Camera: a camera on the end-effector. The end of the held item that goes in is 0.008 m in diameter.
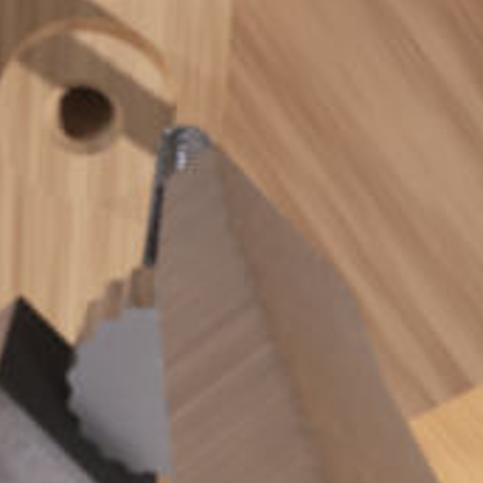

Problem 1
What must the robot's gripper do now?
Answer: Move the held item 14.6 mm left and 1.8 mm closer to the camera. Then slide it straight in.
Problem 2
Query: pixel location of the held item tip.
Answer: x=185, y=149
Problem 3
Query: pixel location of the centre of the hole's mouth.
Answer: x=83, y=118
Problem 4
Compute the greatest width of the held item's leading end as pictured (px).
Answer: 56 px
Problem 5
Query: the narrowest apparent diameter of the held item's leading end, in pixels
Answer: 51 px
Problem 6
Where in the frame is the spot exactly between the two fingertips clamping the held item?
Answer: x=159, y=314
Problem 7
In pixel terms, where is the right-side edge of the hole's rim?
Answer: x=112, y=123
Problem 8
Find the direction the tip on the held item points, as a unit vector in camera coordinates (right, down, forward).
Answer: [0.03, -0.25, 0.97]
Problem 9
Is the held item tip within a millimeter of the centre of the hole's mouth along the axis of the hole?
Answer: Yes
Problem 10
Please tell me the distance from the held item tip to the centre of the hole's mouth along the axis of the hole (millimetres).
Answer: 0.2 mm
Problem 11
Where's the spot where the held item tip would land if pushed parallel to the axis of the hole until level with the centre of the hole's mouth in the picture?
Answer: x=185, y=148
